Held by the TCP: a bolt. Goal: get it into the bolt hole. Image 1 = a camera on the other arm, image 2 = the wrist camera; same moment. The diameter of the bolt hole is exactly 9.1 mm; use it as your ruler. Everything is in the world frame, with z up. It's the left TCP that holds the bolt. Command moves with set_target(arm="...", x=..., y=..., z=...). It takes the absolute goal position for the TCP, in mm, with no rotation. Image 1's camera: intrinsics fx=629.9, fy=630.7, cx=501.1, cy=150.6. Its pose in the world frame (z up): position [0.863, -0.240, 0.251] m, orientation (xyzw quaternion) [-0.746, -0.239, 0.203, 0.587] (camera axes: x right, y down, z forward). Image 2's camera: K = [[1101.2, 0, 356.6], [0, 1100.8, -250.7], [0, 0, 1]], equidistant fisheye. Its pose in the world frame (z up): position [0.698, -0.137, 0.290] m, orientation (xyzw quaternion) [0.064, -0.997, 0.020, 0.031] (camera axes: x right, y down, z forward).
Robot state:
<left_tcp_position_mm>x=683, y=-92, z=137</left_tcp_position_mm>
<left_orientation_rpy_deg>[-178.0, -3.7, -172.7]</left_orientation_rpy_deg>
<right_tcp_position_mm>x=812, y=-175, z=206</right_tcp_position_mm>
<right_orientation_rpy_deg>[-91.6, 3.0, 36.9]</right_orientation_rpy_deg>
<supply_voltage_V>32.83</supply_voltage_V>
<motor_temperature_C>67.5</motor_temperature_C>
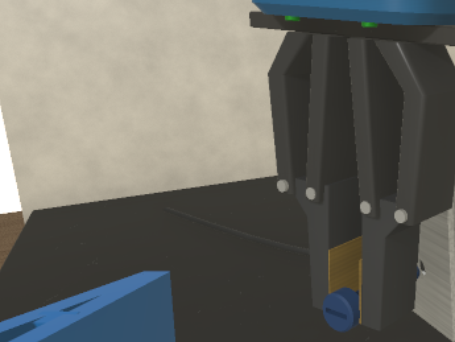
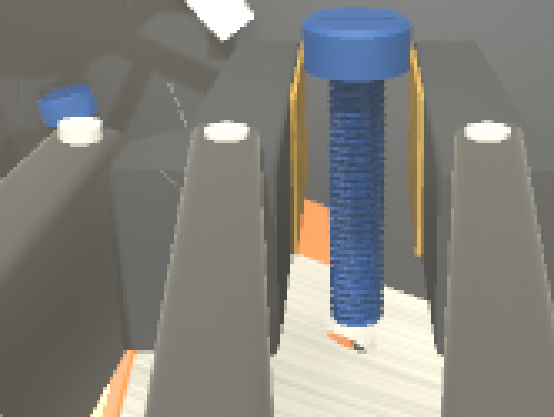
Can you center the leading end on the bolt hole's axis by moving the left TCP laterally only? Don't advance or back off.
set_target(arm="left", x=683, y=-92, z=137)

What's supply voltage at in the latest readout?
32.83 V
